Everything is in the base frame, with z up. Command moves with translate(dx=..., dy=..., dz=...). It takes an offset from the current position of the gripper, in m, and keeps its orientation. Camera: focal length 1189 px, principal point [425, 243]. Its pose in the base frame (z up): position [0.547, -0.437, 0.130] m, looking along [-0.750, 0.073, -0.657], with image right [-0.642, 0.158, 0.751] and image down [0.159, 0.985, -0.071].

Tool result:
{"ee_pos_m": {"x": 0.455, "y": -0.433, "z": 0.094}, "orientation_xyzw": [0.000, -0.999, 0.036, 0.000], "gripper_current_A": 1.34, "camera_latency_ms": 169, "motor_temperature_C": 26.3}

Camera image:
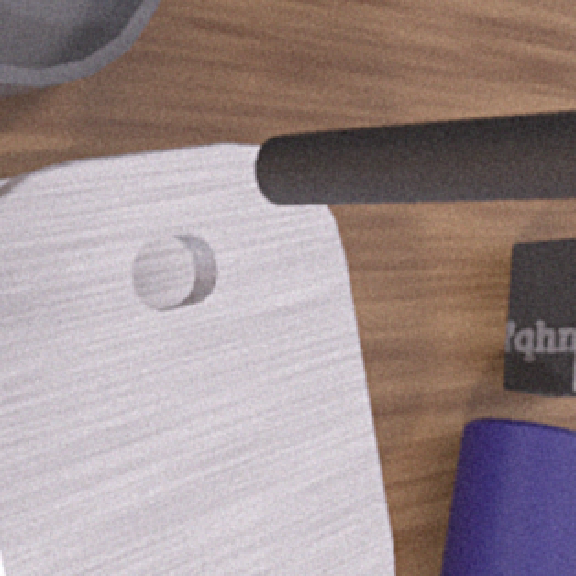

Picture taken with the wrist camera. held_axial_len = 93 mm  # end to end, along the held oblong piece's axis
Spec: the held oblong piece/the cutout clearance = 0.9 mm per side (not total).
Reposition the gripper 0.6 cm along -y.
translate(dx=0.000, dy=-0.006, dz=0.000)
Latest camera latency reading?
169 ms
